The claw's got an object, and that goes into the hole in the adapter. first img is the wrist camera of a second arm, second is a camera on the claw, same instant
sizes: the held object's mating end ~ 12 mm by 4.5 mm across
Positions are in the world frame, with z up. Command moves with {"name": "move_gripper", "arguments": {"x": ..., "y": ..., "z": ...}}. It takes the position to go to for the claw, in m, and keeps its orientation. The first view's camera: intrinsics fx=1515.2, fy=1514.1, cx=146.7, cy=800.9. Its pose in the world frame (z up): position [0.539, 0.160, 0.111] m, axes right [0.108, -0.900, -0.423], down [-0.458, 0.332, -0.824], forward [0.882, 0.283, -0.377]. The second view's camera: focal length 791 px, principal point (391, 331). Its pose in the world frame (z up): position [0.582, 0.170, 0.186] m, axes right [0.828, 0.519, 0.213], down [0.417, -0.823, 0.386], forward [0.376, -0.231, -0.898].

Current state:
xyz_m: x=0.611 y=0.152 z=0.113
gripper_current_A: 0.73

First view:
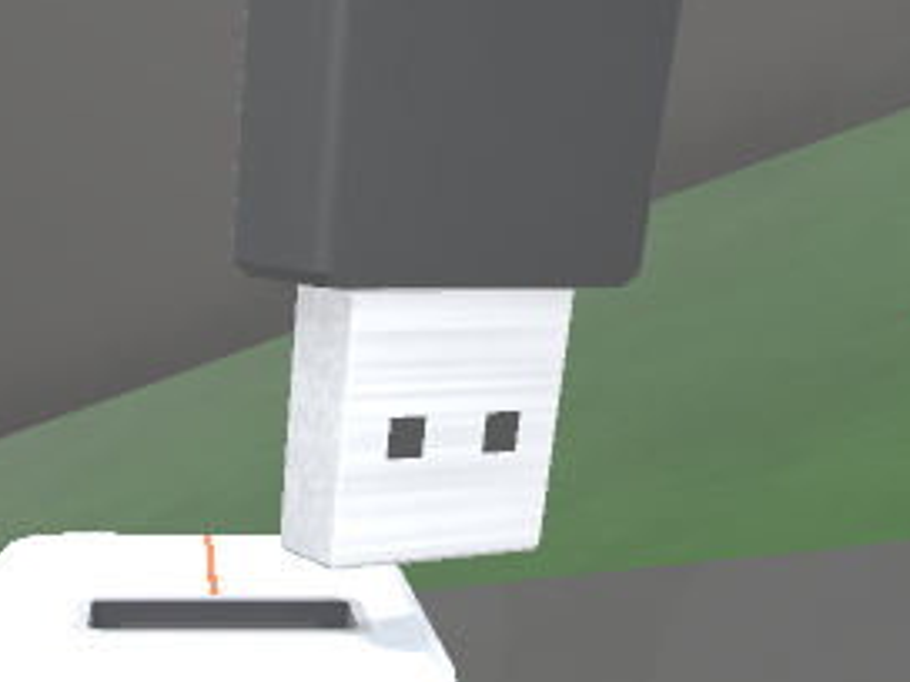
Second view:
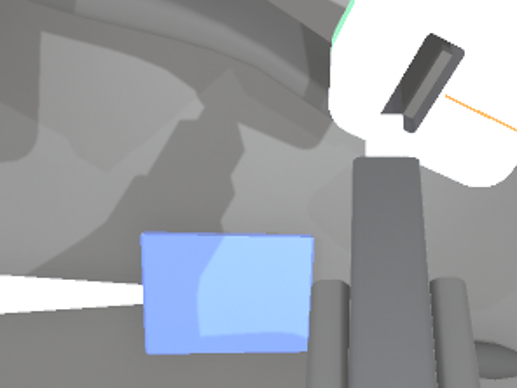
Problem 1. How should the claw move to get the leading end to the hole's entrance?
{"name": "move_gripper", "arguments": {"x": 0.610, "y": 0.161, "z": 0.114}}
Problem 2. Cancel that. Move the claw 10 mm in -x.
{"name": "move_gripper", "arguments": {"x": 0.601, "y": 0.152, "z": 0.113}}
